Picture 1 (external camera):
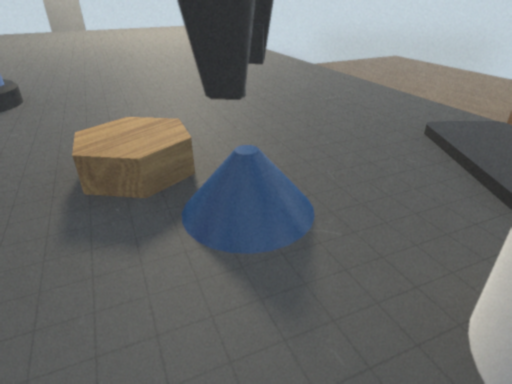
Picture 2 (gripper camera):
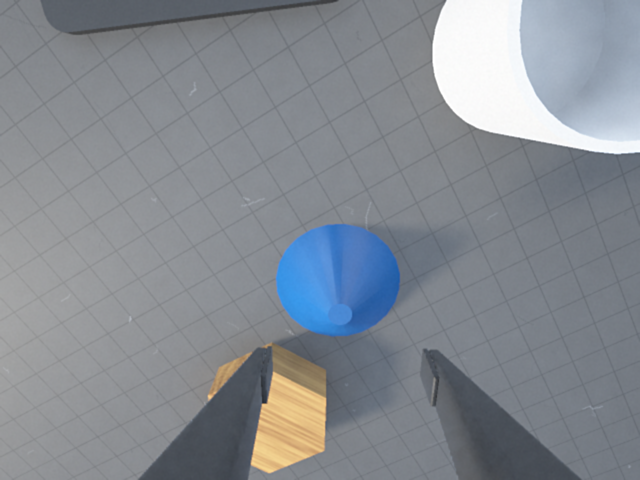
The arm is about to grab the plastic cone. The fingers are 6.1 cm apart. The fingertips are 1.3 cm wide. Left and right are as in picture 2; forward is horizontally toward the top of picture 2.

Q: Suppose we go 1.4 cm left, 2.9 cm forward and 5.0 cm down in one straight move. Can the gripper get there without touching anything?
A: Yes
